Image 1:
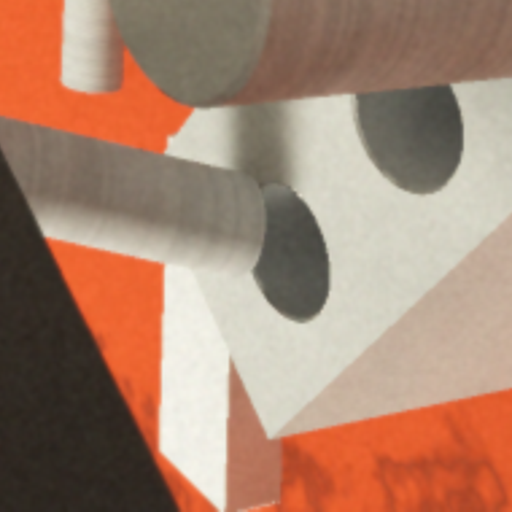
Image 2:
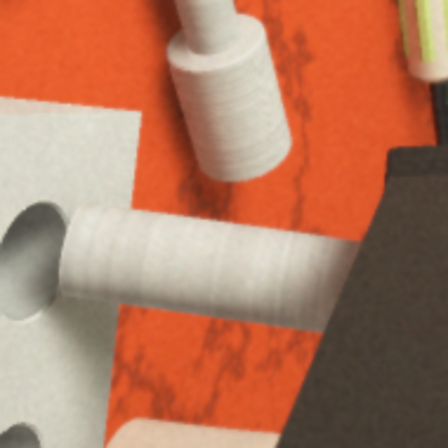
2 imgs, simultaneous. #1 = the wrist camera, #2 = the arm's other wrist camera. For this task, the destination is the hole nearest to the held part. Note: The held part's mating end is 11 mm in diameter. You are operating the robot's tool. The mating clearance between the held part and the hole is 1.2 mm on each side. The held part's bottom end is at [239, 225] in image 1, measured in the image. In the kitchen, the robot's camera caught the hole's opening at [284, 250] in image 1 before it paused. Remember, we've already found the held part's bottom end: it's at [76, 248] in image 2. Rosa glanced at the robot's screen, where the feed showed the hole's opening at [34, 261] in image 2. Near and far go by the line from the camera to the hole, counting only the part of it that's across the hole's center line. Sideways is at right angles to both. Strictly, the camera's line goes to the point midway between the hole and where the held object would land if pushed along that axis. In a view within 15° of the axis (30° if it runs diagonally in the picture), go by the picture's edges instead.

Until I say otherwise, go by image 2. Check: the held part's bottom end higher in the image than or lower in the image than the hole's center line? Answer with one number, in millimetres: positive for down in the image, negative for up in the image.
-2.2
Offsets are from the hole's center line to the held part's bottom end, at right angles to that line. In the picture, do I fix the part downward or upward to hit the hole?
Fix it downward in the picture.
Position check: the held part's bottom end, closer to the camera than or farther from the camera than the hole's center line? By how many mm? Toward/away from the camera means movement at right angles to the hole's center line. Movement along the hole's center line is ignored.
farther, 3.6 mm
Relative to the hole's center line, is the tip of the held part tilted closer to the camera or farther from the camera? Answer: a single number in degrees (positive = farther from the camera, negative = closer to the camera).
-18
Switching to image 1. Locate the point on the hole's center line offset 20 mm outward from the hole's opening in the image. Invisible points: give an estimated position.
[124, 274]
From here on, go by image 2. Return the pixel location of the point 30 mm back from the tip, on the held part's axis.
[319, 283]
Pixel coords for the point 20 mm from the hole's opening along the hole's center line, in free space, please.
[179, 285]
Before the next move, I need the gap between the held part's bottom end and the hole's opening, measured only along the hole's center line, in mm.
2.9 mm
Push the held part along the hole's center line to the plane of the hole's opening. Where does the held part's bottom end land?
[56, 245]
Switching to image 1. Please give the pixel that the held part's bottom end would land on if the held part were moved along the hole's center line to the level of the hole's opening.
[260, 222]
